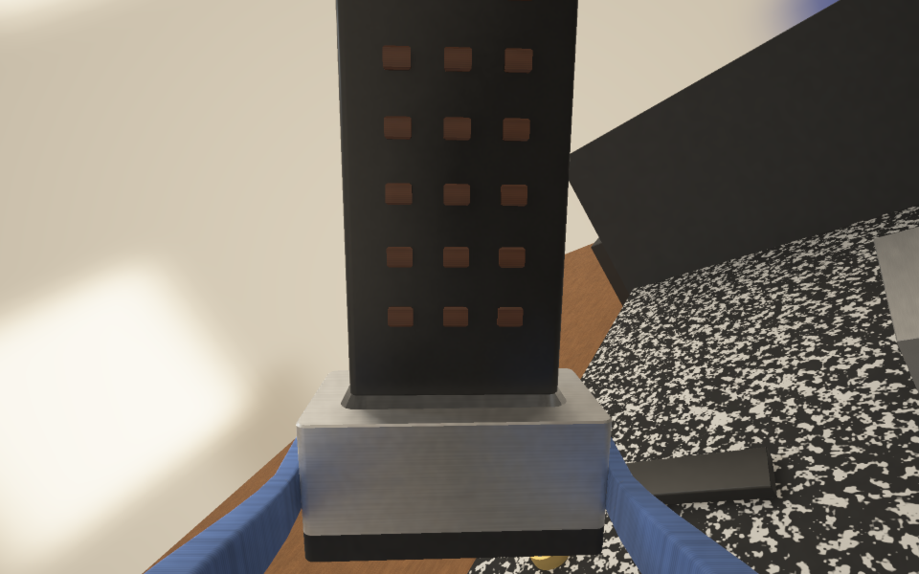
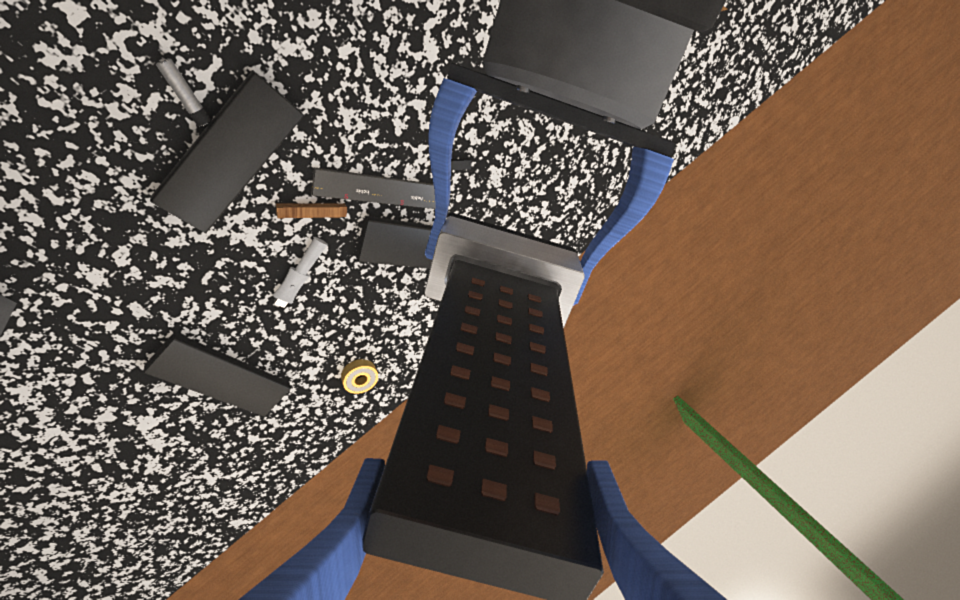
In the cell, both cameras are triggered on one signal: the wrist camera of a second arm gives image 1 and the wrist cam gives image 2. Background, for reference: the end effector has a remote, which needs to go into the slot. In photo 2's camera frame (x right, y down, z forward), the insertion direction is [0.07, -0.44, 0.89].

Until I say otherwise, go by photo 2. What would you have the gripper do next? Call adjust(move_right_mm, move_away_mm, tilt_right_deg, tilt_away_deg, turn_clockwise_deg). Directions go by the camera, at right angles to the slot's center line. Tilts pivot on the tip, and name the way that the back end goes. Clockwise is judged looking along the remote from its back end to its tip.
adjust(0.0, 0.1, 0, 0, 0)
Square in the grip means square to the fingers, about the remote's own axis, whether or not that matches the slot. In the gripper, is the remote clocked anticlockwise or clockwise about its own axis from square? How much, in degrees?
clockwise, 16 degrees
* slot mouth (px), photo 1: (453, 392)
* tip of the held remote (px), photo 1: (453, 384)
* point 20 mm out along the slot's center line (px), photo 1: (454, 304)
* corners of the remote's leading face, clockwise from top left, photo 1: (360, 375), (544, 374), (557, 394), (350, 395)
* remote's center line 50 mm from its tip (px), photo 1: (455, 149)
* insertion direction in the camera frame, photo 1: [0.00, 0.98, 0.19]
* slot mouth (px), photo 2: (502, 285)
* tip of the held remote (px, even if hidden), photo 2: (502, 286)
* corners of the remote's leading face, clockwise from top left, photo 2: (455, 259), (557, 289), (547, 313), (448, 284)
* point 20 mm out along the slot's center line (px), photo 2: (501, 306)
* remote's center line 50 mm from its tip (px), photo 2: (497, 350)
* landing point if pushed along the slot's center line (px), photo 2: (502, 285)
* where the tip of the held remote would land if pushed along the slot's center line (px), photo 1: (453, 392)
